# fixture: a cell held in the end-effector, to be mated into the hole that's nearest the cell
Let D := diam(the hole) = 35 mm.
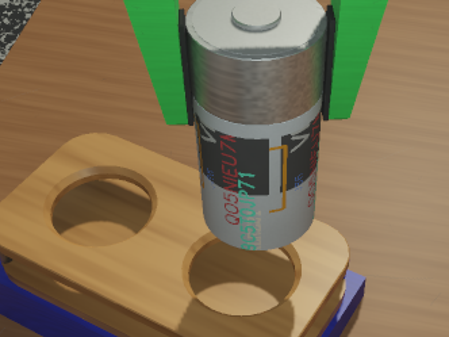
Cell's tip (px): (259, 210)
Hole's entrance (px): (241, 268)
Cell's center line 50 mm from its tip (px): (257, 60)
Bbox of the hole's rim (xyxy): [187, 228, 295, 311]
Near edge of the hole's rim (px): (242, 311)
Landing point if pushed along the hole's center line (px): (259, 268)
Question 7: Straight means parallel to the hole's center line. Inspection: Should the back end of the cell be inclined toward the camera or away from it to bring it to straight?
The back end should be inclined 2° toward the camera.
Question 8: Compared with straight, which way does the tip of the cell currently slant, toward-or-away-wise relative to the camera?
Toward the camera
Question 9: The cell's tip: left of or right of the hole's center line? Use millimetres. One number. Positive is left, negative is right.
-5.8
